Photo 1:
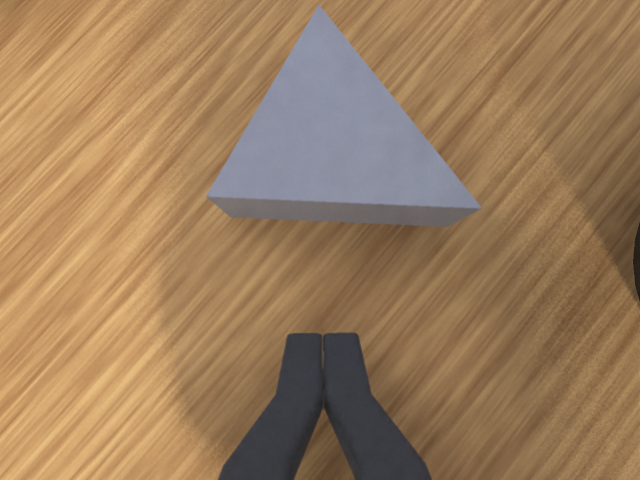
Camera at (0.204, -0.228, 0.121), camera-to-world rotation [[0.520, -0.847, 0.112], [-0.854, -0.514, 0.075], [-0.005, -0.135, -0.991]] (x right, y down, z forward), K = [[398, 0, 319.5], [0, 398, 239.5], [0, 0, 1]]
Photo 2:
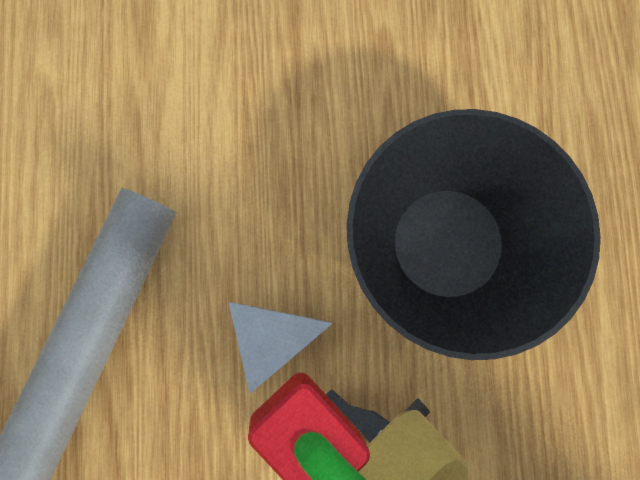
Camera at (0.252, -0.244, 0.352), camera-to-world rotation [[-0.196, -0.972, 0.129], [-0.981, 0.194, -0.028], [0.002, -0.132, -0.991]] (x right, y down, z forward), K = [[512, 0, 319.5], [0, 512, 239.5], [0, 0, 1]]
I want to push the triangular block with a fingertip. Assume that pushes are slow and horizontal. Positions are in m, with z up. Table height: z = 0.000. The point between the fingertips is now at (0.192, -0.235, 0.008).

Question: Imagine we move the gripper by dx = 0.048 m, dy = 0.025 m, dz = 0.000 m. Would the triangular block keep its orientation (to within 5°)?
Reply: Yes.

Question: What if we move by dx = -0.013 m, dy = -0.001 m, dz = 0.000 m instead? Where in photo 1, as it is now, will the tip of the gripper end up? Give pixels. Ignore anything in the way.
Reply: (300, 387)

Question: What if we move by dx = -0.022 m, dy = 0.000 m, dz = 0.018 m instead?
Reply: (272, 440)

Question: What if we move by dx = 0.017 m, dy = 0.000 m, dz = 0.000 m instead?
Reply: (354, 291)

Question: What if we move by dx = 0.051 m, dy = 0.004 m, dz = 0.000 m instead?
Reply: (402, 184)
